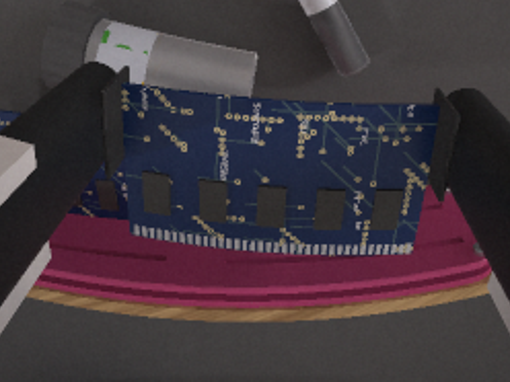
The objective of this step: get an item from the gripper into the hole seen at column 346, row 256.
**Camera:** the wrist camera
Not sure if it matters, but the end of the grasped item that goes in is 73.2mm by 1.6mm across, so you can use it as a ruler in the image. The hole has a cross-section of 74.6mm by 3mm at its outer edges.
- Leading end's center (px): [270, 251]
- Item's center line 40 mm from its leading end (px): [279, 121]
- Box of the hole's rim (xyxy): [224, 236, 463, 263]
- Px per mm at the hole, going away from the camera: 1.9
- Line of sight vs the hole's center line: 50 degrees
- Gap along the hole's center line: 20 mm
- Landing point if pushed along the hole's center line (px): [275, 302]
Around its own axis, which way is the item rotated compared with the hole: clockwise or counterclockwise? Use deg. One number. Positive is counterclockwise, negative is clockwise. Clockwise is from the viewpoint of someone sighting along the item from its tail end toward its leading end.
-2
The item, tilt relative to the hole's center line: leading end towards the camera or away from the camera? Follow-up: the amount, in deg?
Away, 2 degrees
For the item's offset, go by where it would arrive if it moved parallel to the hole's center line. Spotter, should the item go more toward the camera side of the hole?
No
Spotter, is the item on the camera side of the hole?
Yes
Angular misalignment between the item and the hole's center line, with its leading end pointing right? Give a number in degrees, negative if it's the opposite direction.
-6
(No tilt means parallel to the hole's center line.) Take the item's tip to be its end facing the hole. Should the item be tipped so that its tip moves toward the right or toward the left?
Its tip should move toward the right.
